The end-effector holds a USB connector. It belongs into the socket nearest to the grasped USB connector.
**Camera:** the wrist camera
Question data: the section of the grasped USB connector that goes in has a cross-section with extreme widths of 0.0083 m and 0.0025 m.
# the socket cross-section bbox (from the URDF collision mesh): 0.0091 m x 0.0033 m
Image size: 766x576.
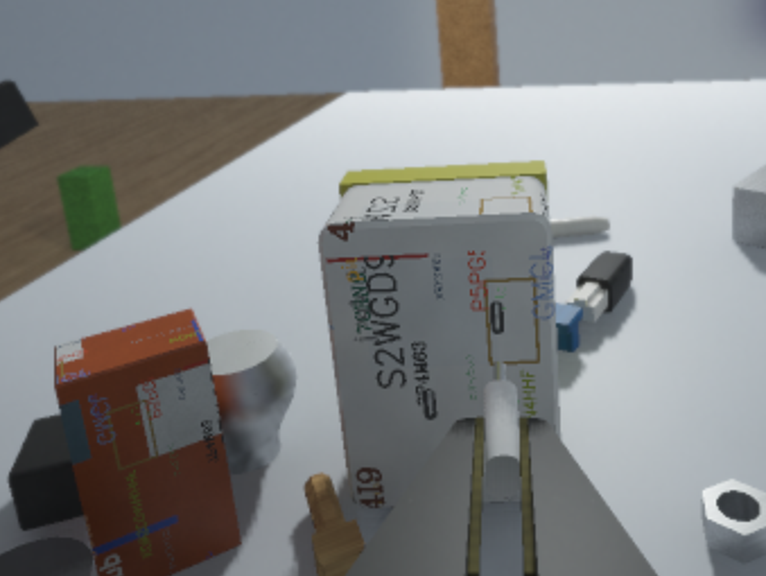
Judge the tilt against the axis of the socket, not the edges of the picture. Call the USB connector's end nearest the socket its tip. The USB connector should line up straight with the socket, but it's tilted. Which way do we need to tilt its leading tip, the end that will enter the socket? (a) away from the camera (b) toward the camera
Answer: a
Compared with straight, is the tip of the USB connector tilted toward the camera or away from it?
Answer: The tip is tilted 10° toward the camera.
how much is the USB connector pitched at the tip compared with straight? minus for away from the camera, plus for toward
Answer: +10°
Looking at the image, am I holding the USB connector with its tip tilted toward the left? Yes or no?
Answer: Yes
